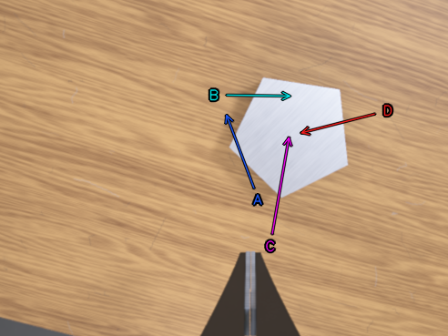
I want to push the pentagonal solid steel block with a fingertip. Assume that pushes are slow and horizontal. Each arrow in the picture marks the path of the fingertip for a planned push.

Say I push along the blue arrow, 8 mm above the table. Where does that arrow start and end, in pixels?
From [254, 188] to [226, 115]

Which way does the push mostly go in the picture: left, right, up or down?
up

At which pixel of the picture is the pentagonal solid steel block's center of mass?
[290, 135]

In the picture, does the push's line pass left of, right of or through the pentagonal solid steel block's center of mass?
Left of it

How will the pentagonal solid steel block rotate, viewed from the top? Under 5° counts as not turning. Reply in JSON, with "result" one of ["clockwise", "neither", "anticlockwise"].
{"result": "clockwise"}
